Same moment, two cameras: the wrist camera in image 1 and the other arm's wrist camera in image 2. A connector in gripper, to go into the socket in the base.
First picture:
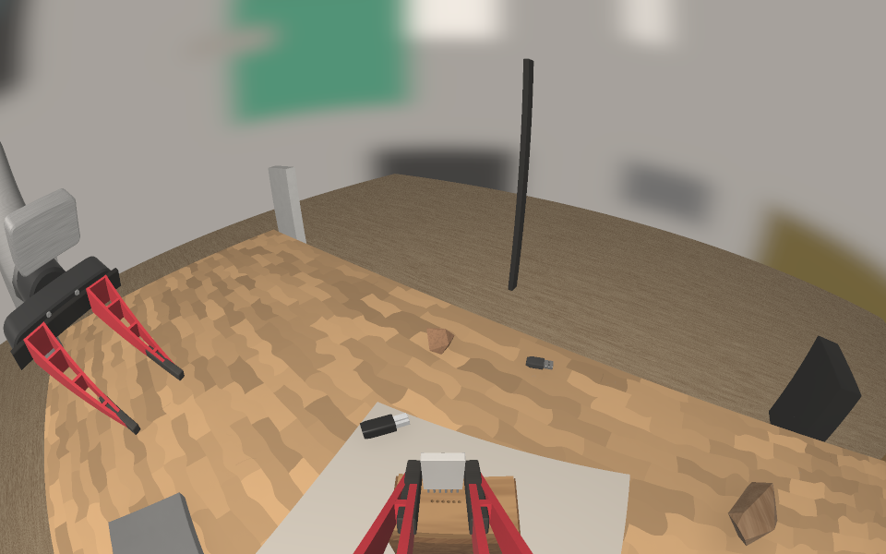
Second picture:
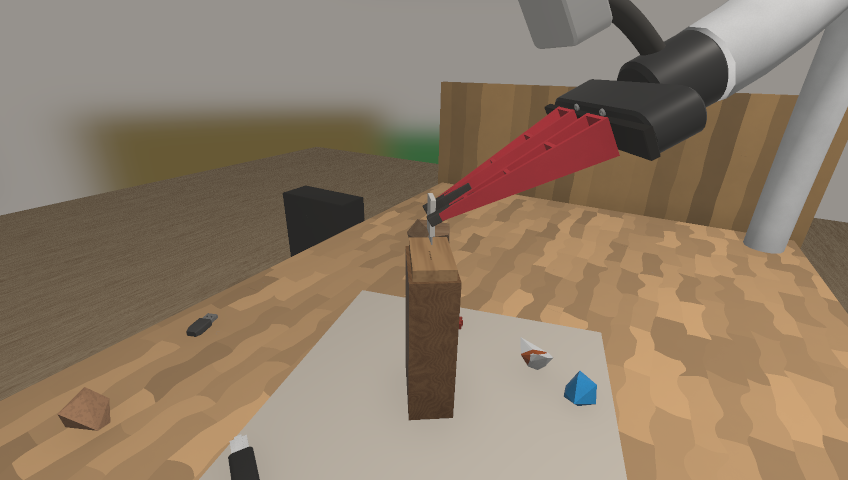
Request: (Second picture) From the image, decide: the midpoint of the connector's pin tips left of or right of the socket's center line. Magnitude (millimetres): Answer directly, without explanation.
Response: 0.1 mm right
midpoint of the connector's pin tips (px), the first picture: (443, 492)
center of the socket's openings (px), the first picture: (445, 501)
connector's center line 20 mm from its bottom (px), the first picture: (443, 472)
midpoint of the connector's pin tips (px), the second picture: (430, 241)
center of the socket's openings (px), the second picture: (430, 255)
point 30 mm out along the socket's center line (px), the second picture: (431, 216)
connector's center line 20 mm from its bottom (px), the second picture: (431, 215)
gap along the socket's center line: 11.7 mm
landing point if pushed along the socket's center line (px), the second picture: (430, 255)
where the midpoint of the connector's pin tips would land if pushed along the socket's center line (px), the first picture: (443, 501)
